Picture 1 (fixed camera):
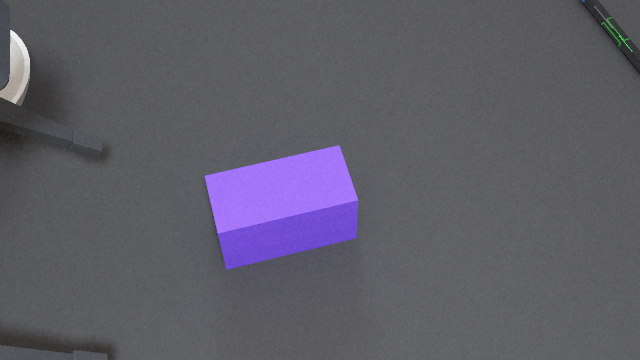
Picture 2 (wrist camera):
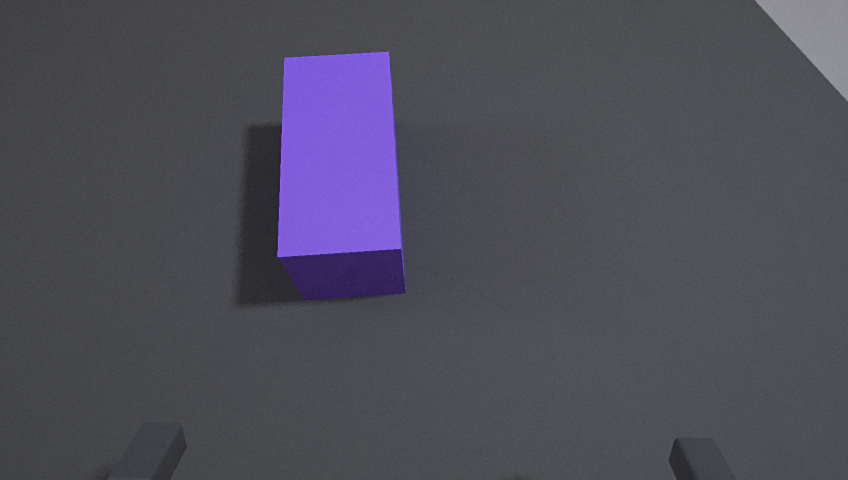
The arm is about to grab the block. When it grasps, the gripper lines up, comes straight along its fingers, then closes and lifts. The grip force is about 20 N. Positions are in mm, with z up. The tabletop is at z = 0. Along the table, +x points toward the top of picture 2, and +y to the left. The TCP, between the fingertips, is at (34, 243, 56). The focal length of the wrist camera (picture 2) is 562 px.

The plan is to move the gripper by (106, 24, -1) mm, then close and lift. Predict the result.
The fingers miss it, and close on air.

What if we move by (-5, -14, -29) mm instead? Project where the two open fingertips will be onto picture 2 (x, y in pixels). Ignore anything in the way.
(278, 464) and (683, 476)

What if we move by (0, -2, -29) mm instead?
(238, 444) and (634, 456)

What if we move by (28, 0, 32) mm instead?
(143, 260) and (713, 274)

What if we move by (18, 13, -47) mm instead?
(214, 387) and (556, 397)

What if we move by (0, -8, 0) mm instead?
(224, 434) and (709, 449)
